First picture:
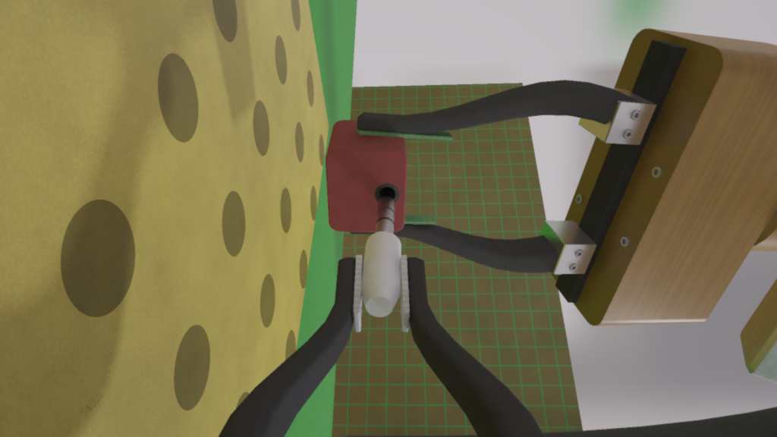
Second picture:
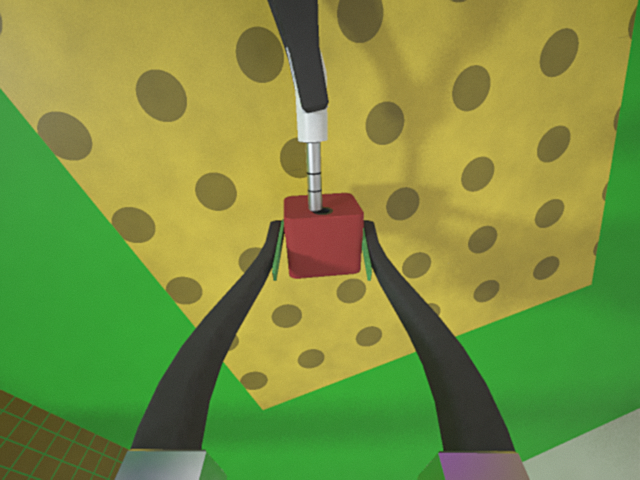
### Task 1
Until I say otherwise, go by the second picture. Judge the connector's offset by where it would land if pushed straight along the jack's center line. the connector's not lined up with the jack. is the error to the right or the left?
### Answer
to the left
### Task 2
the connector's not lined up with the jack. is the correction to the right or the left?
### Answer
to the right
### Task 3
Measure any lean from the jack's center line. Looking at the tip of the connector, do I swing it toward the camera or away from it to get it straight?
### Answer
Away
